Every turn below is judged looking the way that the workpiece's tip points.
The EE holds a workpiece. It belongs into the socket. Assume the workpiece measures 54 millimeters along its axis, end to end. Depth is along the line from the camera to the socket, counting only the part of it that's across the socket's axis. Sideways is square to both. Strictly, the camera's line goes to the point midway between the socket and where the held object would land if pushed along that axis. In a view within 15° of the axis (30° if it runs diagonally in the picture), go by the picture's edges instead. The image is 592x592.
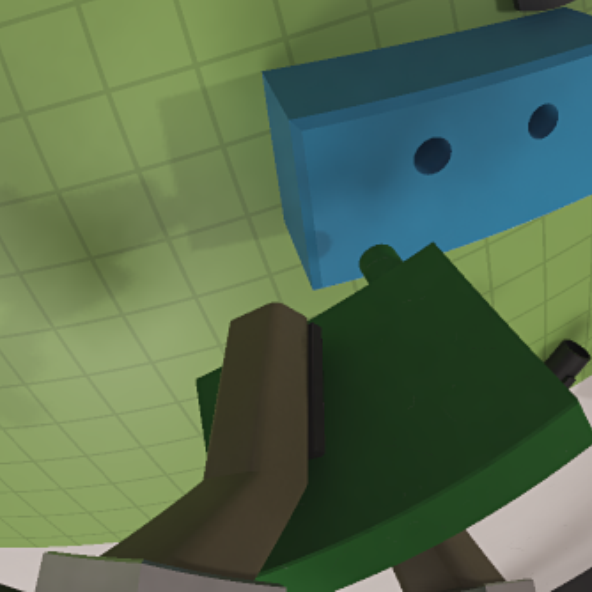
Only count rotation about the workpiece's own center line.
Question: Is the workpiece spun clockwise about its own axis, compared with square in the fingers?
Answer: Yes
